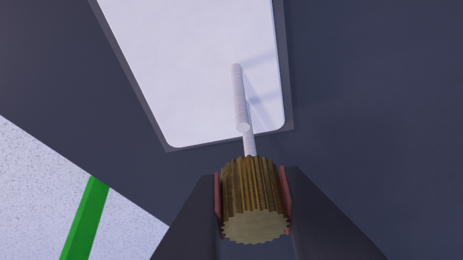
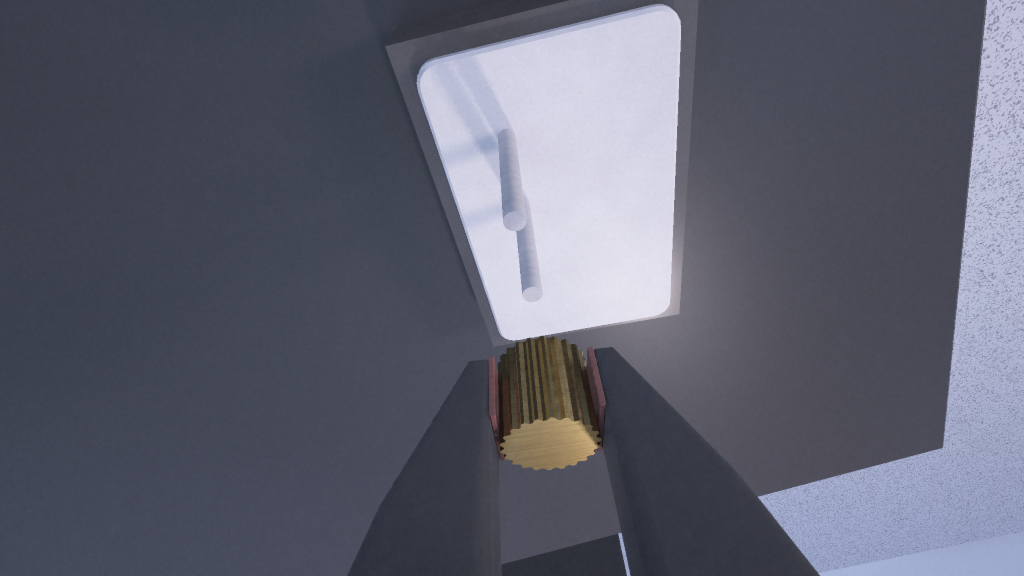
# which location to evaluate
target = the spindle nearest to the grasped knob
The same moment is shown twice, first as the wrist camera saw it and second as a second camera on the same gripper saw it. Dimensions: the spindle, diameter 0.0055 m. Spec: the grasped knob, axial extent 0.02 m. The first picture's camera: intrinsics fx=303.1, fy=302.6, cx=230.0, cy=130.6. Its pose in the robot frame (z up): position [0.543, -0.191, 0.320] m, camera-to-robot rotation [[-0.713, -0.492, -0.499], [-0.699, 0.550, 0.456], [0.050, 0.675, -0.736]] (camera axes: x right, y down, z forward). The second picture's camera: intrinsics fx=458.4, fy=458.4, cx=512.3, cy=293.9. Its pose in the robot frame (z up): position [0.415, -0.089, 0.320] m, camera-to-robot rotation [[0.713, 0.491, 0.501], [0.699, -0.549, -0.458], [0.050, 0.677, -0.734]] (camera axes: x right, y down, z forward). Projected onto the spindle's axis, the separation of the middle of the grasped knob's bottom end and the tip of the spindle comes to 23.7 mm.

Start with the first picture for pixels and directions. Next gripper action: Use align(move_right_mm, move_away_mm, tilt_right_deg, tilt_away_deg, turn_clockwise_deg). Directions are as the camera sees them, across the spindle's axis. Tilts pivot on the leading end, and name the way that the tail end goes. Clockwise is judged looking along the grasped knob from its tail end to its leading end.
align(0.0, -0.1, 0, 0, 0)
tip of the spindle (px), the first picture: x=243, y=127
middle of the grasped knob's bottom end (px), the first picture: x=248, y=174
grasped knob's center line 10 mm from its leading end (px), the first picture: x=251, y=199
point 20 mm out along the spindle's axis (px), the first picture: x=247, y=165
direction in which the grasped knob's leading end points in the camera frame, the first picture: [-0.05, -0.68, 0.73]
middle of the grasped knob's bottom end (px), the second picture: x=541, y=365
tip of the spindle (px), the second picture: x=532, y=294
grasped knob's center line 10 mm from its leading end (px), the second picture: x=545, y=402
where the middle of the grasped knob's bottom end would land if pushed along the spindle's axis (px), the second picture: x=532, y=294
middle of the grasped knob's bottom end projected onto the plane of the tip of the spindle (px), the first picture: x=243, y=127

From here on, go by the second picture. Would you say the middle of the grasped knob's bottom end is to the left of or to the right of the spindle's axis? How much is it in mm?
0 mm
